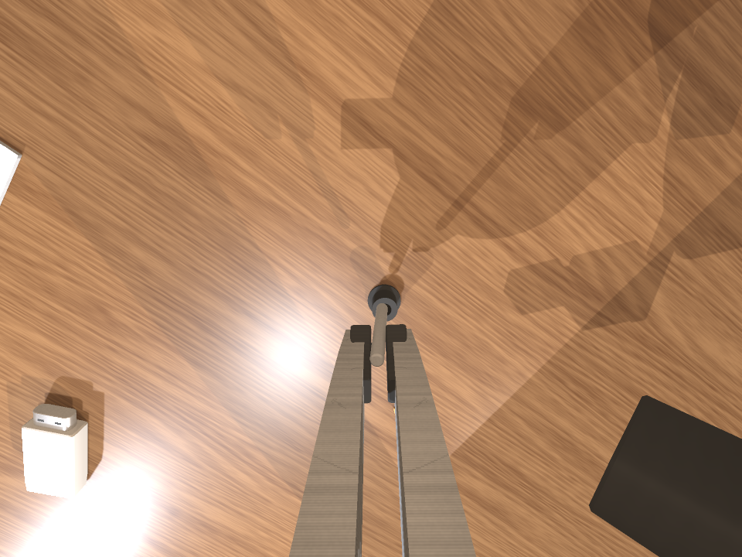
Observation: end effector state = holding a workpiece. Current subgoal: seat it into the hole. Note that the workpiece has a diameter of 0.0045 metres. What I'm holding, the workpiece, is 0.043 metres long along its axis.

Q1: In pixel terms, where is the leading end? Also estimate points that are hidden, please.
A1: [382, 307]
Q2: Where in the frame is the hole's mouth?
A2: [384, 309]
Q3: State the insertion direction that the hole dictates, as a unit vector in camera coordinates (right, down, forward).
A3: [0.01, -0.31, 0.95]
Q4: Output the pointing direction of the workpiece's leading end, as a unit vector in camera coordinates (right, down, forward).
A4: [0.06, -0.31, 0.95]
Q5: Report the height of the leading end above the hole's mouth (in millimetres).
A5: 6.4
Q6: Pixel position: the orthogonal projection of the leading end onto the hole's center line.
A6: [385, 315]
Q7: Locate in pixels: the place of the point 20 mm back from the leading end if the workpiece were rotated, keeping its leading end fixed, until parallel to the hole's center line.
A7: [382, 329]
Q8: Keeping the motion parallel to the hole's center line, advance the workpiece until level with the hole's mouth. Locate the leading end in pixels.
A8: [381, 302]
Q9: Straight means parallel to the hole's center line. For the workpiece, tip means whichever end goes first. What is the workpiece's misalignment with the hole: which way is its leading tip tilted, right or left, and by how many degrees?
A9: Right, 3 degrees
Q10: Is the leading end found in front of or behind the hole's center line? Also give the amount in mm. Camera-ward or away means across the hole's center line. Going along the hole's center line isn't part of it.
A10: 3.7 mm in front
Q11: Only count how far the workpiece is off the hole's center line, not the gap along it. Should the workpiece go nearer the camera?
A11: No
